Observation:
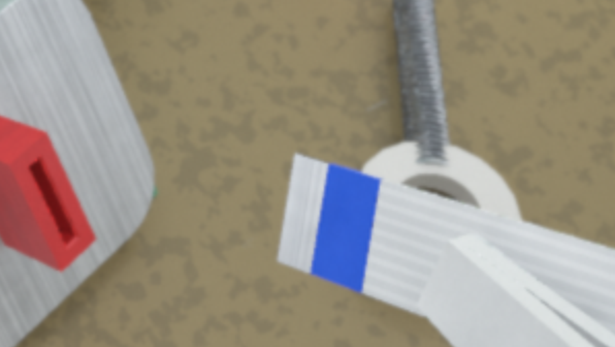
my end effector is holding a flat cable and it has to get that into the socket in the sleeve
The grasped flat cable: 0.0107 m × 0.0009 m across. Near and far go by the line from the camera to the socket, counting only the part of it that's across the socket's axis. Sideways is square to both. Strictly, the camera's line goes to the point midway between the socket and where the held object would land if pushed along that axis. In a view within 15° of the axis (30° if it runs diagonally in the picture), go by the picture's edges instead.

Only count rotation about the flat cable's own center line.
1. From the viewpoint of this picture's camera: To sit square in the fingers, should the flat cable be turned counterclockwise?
yes
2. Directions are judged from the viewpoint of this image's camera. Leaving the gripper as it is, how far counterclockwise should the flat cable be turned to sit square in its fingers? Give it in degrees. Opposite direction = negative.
+6
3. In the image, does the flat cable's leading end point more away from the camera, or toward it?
away
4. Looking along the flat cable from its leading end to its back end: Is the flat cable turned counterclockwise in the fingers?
yes
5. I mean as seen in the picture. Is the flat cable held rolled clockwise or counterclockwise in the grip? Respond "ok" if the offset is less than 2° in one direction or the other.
clockwise
